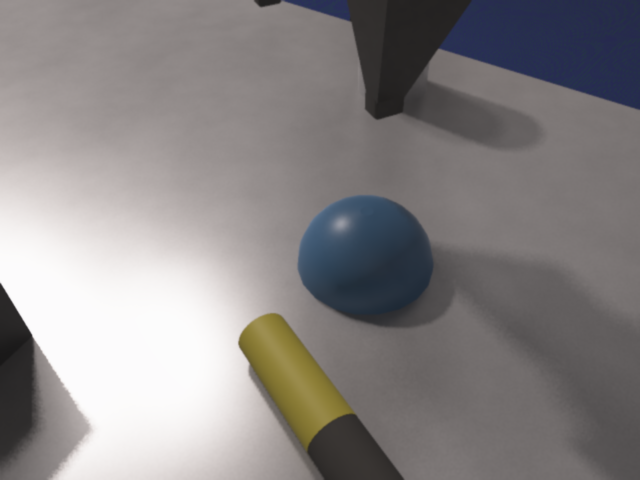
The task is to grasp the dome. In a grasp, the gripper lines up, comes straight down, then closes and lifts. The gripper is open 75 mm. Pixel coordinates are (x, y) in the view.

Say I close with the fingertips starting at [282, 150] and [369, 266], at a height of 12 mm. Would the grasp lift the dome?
No
